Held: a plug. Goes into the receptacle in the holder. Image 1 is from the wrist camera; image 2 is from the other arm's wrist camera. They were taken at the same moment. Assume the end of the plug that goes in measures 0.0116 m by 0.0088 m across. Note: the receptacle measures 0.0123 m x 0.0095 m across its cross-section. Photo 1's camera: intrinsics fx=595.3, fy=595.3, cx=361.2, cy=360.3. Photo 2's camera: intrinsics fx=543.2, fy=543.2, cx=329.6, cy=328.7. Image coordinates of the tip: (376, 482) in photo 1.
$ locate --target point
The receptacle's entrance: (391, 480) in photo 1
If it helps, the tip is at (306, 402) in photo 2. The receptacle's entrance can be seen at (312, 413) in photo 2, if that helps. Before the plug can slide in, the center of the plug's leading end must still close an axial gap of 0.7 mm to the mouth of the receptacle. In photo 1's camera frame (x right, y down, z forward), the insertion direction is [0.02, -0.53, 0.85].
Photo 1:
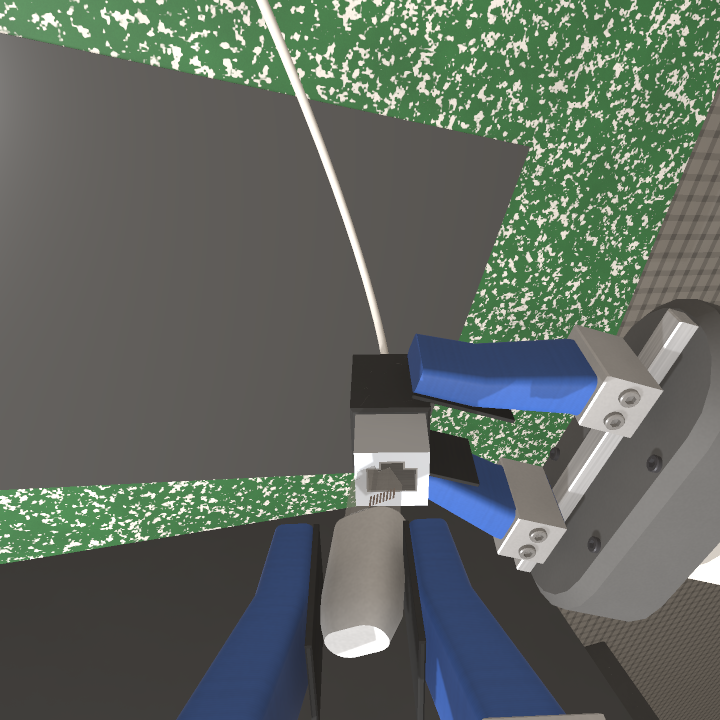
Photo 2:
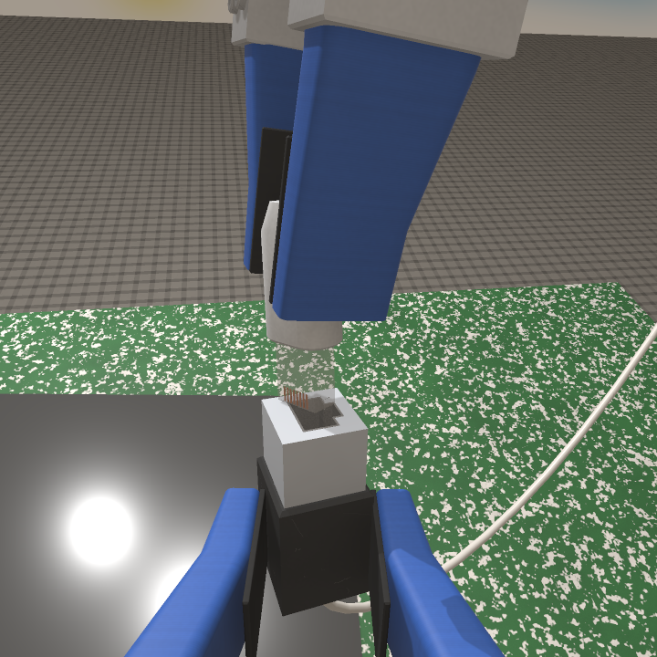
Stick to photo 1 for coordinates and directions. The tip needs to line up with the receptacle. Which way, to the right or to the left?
Right

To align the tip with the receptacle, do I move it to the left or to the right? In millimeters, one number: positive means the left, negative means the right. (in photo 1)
-4.0

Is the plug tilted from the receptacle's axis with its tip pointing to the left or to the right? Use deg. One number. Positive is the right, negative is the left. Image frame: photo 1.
5.3

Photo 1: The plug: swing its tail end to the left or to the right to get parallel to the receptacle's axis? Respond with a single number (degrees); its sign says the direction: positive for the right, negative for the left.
5.3

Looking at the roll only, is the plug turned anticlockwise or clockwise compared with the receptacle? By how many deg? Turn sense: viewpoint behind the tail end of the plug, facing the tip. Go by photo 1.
Anticlockwise, 28.8°

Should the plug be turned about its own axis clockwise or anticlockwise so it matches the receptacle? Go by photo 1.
Clockwise

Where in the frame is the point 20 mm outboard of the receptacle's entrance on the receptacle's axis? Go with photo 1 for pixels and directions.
(394, 540)

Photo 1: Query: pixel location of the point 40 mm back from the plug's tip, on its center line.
(359, 620)

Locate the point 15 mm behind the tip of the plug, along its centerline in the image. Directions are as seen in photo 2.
(304, 339)

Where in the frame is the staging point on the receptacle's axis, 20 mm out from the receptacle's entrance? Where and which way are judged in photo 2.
(312, 329)

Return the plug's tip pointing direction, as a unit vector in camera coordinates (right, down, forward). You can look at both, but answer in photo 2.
[0.02, 0.96, 0.29]

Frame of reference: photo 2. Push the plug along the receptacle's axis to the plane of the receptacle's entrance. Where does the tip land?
(306, 405)

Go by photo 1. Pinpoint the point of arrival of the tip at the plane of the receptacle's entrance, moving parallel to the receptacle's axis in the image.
(376, 480)

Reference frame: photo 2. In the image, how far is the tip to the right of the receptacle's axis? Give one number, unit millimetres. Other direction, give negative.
-1.3

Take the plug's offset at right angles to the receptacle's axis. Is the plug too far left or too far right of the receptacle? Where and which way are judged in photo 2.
left
